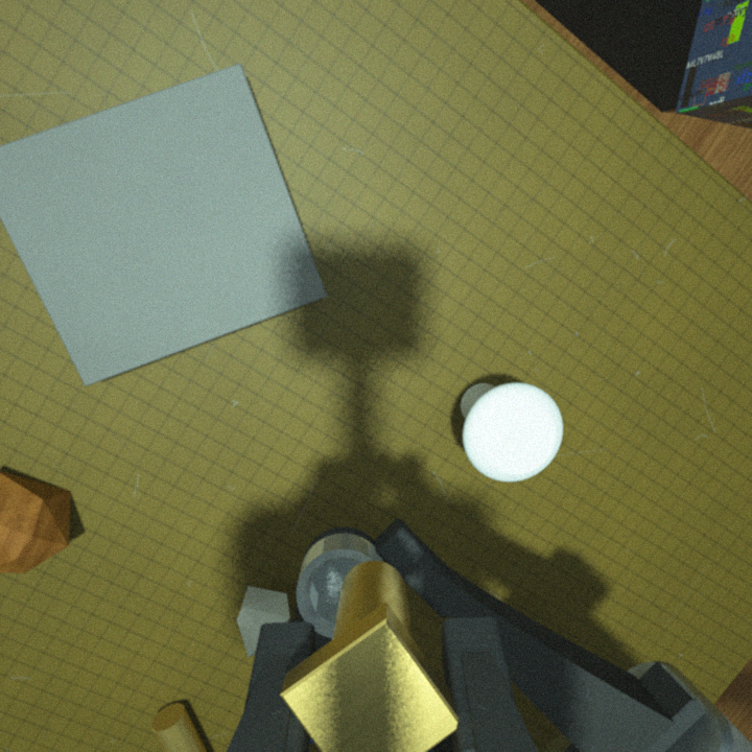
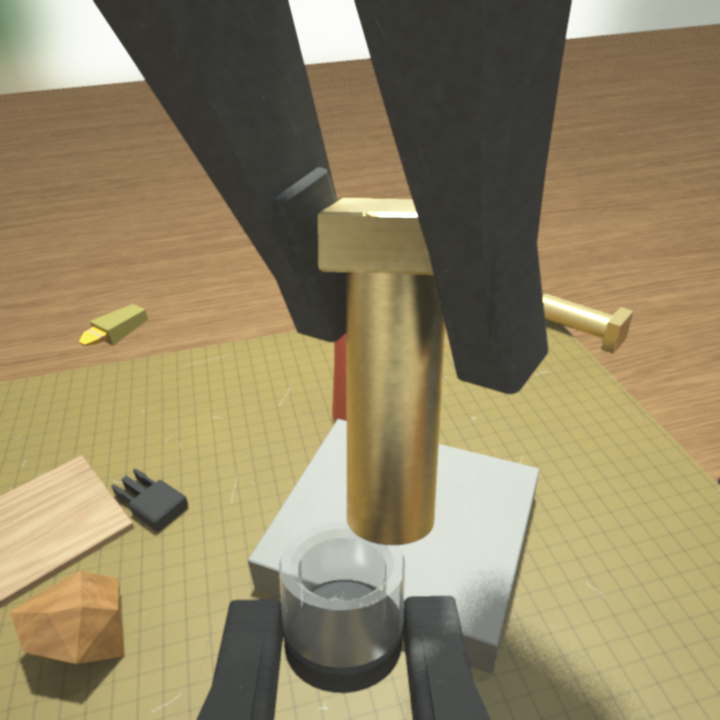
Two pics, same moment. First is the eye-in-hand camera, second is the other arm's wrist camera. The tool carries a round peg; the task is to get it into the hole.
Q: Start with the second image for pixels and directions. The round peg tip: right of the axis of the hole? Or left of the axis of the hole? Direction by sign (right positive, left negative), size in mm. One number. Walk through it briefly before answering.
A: Leading end at (390, 518), hole at (342, 561)
Gap along the axis ≈ 12.4 mm
Pushed straight in, it lands at (389, 568)
Its miss has a component of 46.9 px right
Scale that way ≈ 4.88 px/mm
Offset = 46.9 / 4.88 = 9.6 mm
Final answer: 9.6
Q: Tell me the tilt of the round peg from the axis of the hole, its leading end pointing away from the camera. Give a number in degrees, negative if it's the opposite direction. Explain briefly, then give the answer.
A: Leading end at (390, 518)
50 mm back along its center line: (397, 264)
If it were straight, that would be at (396, 269)
The difference has a component of 5.1 px farther from the camera
At about 1.58 px/mm, that's 5.1 / 1.58 = 3.2 mm
Its rear end leans asin(3.2 / 50) = 4° that way, so its leading end points closer to the camera
Final answer: -4
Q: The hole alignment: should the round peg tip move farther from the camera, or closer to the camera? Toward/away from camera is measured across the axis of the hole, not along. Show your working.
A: The second image: leading end at (390, 518), hole at (342, 561)
The first image: leading end at (373, 593), hole at (342, 594)
Let g be the gap along the axis, d the offset away from the second image's camera, and s the offset to the right in the second image
s ≈ 9.6 mm
In the second image it looks 7.8 mm out along the axis: 0.75 g + 0.66 d - 0.03 s = 7.8
In the first image it looks -0.4 mm out along the axis: 0.37 g - 0.67 d - 0.65 s = -0.4
Solving: g = 12.4 mm, d = -1.9 mm
Final answer: farther
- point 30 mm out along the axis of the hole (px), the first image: (340, 643)
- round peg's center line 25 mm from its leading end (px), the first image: (372, 630)
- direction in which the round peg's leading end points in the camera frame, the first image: [0.00, 0.00, 1.00]
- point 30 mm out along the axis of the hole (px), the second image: (340, 435)
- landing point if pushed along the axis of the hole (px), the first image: (372, 576)
